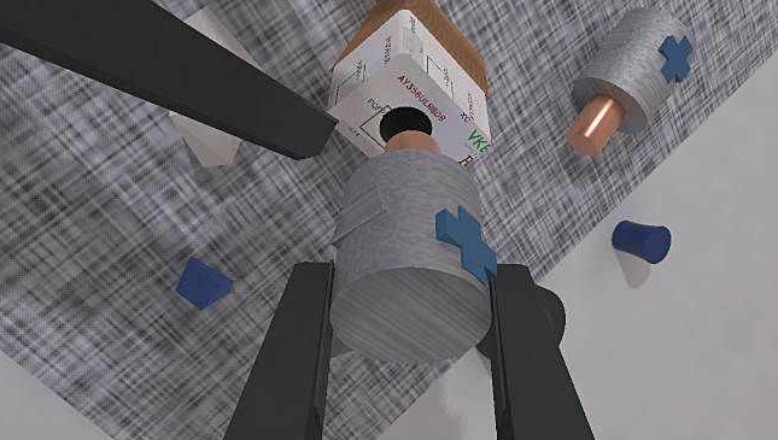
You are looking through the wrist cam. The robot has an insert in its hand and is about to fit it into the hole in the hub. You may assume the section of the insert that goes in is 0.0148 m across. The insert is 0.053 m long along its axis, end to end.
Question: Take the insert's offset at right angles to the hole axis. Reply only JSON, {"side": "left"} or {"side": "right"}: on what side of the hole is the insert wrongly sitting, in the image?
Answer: {"side": "right"}
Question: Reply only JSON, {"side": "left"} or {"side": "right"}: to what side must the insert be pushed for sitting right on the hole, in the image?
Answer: {"side": "left"}
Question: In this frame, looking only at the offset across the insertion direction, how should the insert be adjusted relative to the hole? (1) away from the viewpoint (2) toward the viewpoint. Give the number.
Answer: 1
